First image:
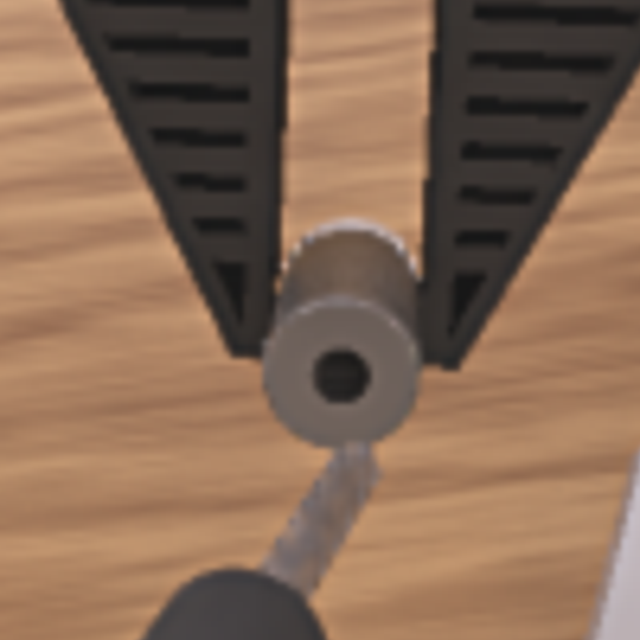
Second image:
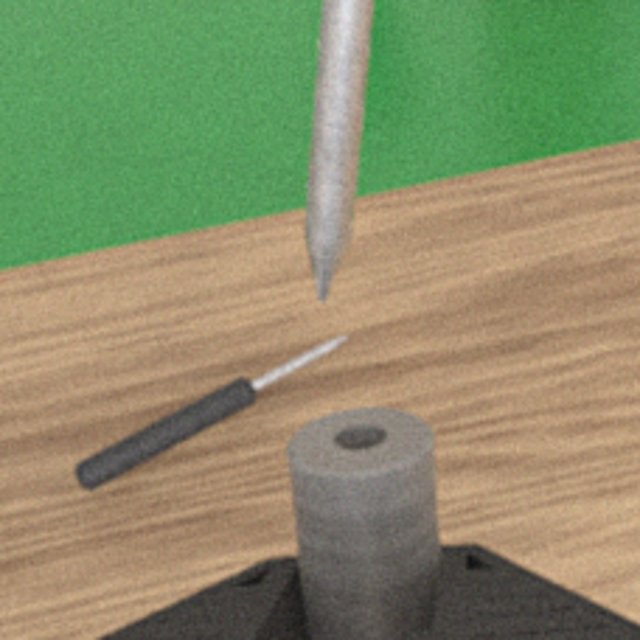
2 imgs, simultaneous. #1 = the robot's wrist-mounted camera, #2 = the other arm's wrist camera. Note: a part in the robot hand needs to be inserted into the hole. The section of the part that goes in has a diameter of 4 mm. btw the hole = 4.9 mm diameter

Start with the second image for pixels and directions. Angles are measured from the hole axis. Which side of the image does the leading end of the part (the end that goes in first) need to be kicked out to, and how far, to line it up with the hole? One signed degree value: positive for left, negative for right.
-9.8°
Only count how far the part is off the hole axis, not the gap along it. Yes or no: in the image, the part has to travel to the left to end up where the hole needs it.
No
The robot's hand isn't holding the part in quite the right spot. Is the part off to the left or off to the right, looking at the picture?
It's off to the left.
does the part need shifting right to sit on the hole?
yes
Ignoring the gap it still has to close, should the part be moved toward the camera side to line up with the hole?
Yes
